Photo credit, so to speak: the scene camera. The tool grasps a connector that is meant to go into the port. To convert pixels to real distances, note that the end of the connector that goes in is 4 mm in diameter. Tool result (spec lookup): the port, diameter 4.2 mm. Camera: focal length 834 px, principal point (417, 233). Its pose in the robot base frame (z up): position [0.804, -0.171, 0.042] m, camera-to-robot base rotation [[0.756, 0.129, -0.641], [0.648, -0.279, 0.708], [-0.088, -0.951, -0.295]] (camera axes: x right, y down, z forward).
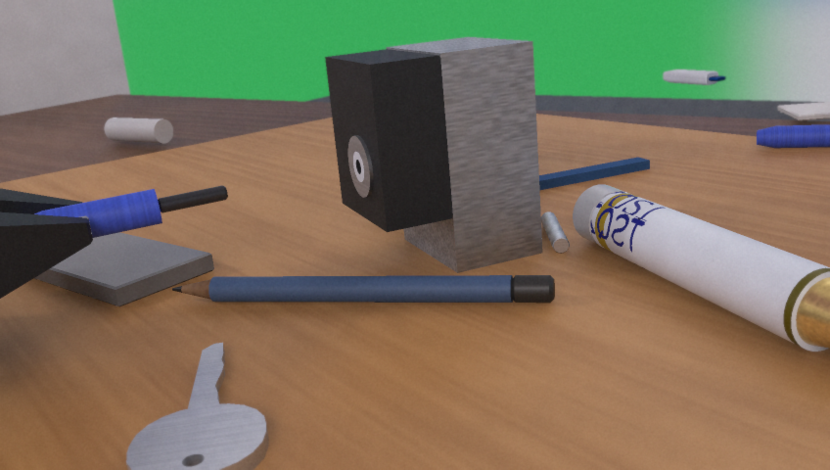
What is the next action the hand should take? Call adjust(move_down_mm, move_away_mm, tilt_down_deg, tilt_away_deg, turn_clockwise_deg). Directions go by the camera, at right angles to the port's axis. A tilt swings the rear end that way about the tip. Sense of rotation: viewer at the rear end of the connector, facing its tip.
adjust(-0.5, 0.1, -1, -2, 0)

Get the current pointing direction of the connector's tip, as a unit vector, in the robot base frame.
[0.46, 0.89, 0.03]

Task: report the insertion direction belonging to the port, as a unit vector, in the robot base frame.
[0.44, 0.90, 0.00]

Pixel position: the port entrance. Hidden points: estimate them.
(358, 166)

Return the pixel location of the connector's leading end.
(226, 192)

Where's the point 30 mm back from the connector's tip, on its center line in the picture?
(110, 215)

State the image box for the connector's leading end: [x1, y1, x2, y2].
[225, 187, 227, 197]

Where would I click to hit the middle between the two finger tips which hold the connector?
(89, 221)

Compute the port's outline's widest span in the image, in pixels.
15 px

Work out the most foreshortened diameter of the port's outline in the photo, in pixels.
5 px

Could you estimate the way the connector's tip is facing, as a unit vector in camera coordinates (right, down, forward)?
[0.92, -0.22, 0.33]

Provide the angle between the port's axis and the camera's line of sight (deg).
72°

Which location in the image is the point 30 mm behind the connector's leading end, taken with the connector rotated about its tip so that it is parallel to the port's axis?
(109, 213)

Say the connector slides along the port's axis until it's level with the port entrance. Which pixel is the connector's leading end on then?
(359, 168)

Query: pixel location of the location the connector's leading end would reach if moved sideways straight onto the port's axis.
(226, 190)

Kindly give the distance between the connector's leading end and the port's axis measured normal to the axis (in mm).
0.5 mm
